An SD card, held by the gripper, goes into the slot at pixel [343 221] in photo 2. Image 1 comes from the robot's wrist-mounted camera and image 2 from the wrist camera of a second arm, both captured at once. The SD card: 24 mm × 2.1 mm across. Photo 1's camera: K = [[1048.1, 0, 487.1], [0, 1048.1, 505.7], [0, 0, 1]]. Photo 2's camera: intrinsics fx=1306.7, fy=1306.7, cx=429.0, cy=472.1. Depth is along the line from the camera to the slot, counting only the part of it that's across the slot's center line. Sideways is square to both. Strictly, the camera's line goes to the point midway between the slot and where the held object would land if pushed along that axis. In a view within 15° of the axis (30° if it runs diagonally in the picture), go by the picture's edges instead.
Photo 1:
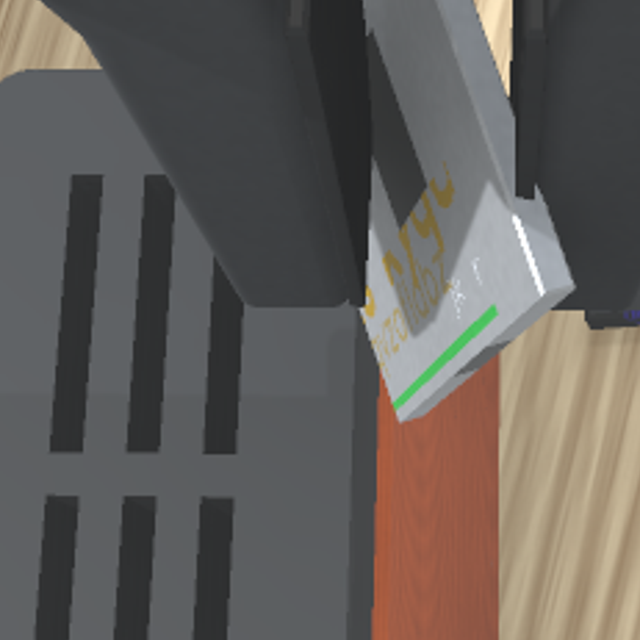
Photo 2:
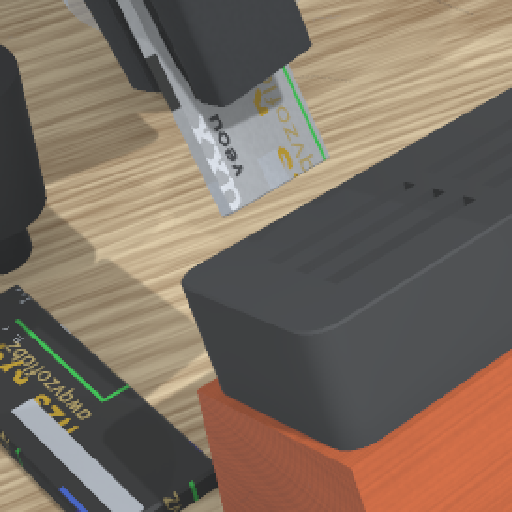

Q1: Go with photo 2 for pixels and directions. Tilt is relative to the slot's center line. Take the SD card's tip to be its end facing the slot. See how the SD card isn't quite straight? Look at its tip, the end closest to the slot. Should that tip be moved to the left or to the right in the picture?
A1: Left

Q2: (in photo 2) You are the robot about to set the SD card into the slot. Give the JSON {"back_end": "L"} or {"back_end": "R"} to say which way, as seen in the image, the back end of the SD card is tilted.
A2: {"back_end": "L"}

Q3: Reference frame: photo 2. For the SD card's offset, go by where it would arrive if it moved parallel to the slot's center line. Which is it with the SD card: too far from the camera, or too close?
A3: Too far from the camera, 9.5 mm.

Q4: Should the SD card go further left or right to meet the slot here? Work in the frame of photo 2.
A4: right

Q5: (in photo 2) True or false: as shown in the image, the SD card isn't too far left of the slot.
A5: False

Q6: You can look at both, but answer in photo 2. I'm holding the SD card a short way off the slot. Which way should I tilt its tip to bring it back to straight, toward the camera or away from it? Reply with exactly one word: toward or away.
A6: away
